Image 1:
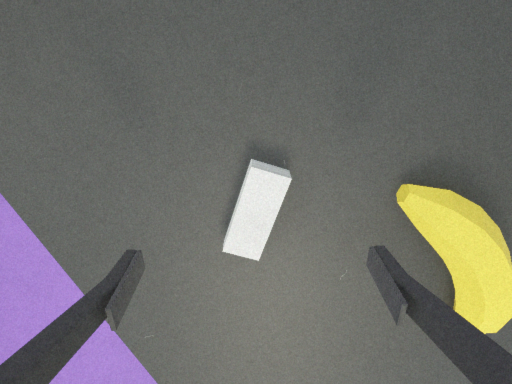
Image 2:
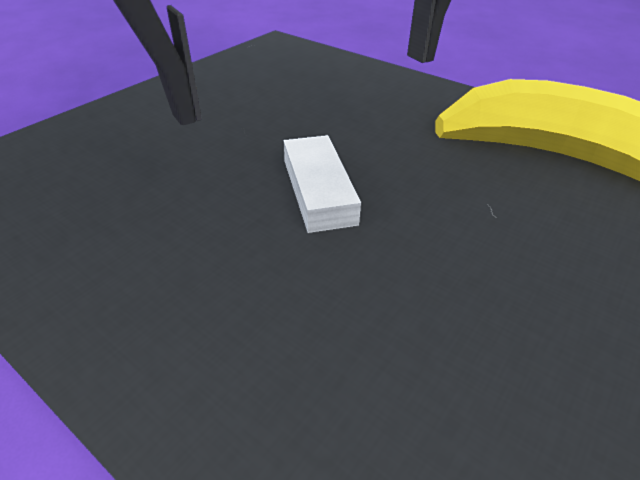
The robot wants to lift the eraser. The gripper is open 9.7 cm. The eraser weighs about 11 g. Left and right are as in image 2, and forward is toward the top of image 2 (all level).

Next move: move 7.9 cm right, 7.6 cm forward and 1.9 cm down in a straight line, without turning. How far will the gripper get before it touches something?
All the way
